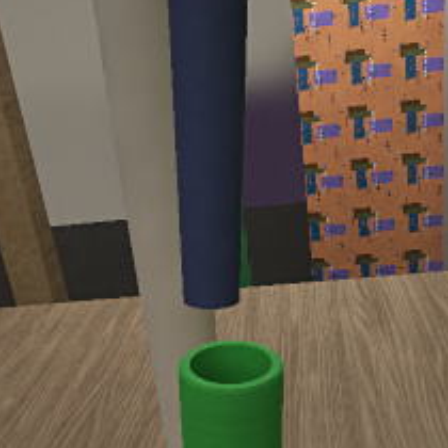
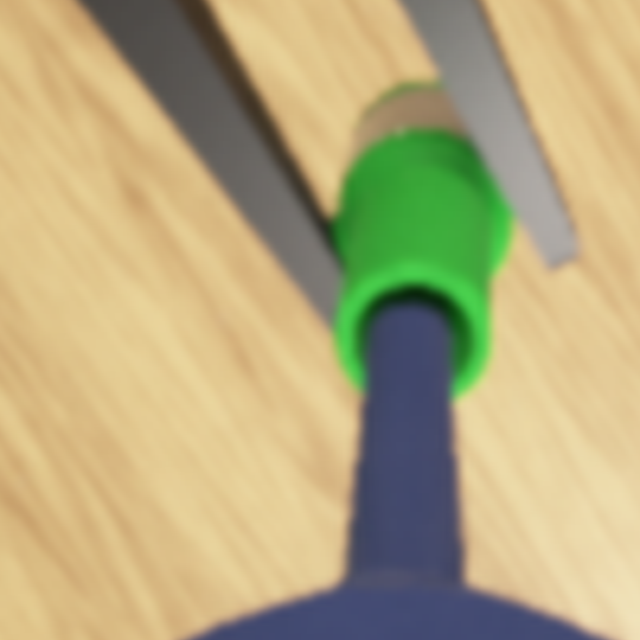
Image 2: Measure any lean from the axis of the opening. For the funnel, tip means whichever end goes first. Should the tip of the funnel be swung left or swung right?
It should be swung right.
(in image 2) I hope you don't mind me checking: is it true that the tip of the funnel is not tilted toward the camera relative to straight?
No
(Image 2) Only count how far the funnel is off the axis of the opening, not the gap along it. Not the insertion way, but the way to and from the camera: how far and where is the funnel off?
4 mm too close to the camera
